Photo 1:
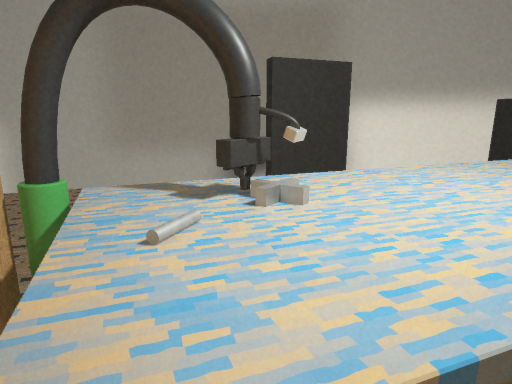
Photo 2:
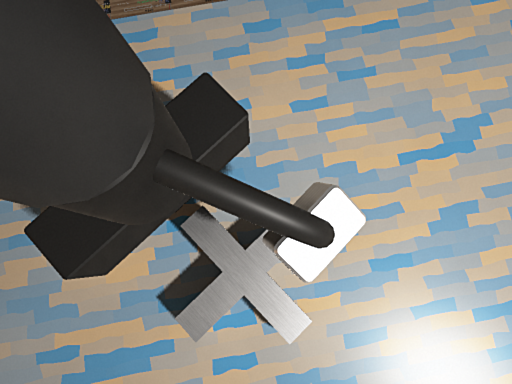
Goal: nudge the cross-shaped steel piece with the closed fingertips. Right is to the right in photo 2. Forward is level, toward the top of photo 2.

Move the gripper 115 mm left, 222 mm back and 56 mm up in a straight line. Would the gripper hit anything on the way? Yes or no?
No
